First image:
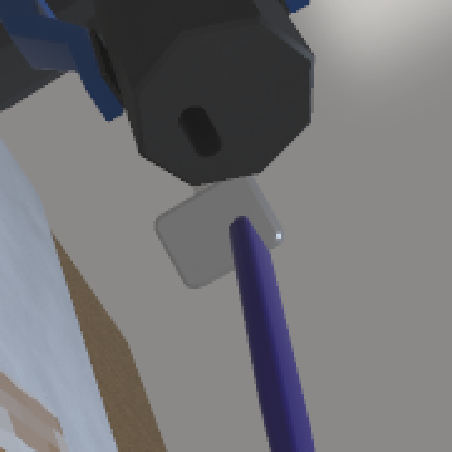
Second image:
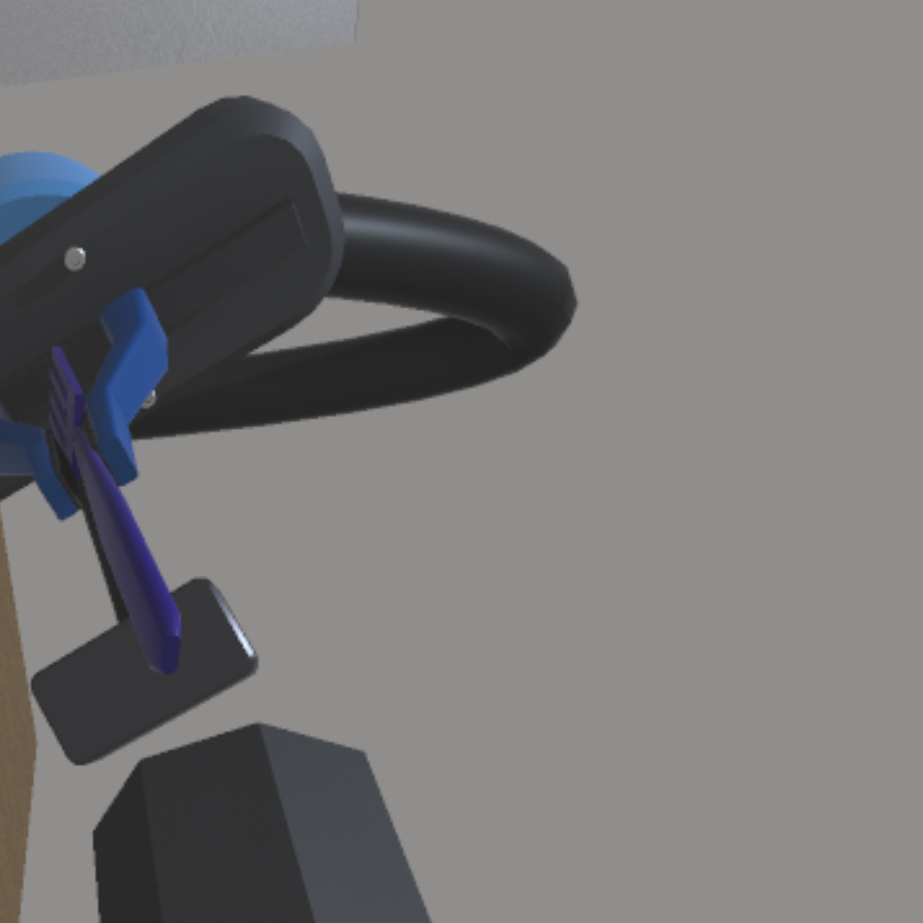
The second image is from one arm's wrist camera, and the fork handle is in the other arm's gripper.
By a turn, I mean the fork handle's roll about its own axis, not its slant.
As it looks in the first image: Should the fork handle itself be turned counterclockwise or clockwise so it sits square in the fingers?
Clockwise
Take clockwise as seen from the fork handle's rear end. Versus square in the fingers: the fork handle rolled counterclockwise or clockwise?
Counterclockwise
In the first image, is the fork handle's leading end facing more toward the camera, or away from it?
Away
